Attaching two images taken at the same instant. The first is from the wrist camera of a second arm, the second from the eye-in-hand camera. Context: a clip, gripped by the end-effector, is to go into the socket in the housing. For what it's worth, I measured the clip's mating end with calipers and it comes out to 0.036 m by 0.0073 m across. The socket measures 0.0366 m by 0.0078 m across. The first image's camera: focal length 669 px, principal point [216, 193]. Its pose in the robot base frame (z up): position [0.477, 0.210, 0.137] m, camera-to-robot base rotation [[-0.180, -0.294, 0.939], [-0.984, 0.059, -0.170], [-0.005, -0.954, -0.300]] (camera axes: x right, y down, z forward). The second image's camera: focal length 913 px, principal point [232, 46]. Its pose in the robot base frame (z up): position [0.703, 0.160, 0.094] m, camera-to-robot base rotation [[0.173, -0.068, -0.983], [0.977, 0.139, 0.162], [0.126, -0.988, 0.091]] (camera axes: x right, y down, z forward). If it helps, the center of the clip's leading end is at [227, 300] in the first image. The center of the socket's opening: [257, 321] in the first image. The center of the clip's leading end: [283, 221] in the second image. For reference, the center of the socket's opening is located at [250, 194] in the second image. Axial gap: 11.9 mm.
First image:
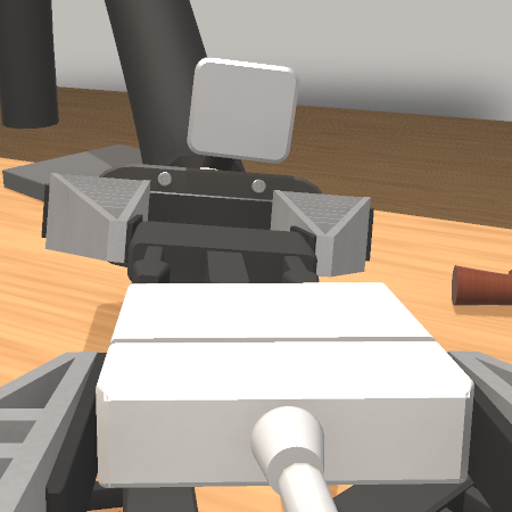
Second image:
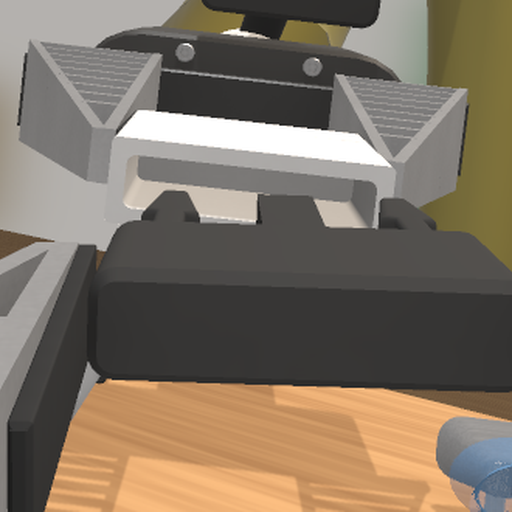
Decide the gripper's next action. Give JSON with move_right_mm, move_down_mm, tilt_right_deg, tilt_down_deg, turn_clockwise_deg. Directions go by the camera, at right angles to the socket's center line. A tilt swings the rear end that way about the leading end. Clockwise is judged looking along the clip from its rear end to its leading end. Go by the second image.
{"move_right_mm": -4.1, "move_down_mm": -1.1, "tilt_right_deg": 0, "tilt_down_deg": -1, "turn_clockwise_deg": 4}
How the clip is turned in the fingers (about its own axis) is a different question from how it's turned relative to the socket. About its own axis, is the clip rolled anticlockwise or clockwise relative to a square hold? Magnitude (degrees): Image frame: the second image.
0°
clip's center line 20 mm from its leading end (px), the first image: [223, 270]
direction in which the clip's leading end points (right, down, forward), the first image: [0.03, 0.16, -0.99]
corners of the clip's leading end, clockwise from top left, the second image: [161, 189], [406, 198], [404, 252], [159, 244]
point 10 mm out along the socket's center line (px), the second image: [252, 210]
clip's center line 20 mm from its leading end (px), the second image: [295, 265]
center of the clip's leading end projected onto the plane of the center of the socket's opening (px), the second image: [278, 202]
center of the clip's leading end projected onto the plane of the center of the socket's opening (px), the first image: [231, 324]
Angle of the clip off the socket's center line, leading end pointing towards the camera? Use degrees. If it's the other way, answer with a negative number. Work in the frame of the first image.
1
